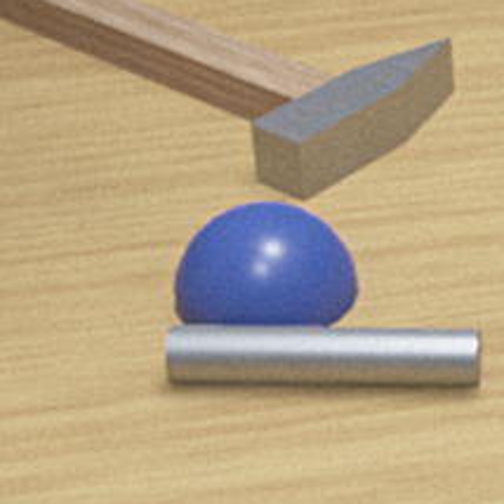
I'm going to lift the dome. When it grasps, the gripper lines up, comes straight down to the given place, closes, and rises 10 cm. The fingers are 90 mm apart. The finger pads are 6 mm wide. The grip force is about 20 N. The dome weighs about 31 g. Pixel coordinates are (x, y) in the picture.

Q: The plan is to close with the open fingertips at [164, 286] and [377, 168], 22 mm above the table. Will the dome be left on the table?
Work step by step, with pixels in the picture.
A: Way in: clear.
The fingers overlap it by 8 mm from their tips.
They meet a corner or a slope.
That's too steep for friction to hold.
Answer: Yes
